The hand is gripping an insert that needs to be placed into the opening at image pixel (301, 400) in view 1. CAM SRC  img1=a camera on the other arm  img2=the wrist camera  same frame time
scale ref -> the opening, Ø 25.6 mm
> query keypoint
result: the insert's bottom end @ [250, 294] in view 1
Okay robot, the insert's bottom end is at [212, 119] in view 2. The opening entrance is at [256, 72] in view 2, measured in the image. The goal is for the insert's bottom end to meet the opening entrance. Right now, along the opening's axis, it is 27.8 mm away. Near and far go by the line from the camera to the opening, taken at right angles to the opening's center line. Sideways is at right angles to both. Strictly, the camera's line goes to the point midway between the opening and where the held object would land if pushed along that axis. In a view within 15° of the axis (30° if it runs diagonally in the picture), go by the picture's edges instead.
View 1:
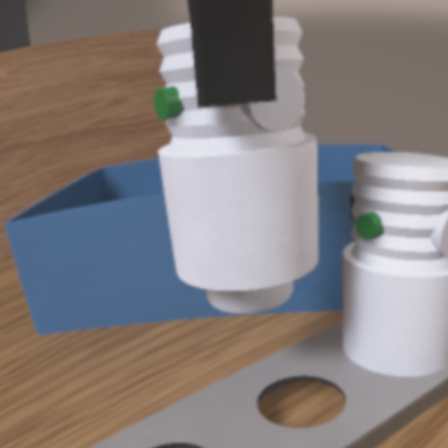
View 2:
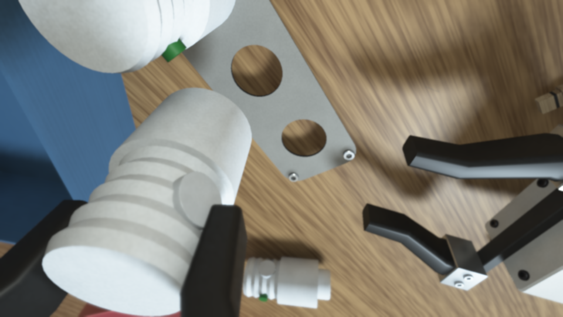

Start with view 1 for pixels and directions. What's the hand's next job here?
Swing the insert's back end 3° away from the camera, pivoting on its tip. Shift the insert 0.012 m right and 0.014 m towards the camera. Then guide it straight in.
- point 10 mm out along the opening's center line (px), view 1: [300, 370]
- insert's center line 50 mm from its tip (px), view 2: [163, 206]
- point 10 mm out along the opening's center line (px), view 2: [252, 80]
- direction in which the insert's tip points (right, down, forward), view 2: [0.08, -0.62, 0.78]
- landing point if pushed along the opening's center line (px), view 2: [230, 92]
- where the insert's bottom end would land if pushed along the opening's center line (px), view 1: [258, 377]
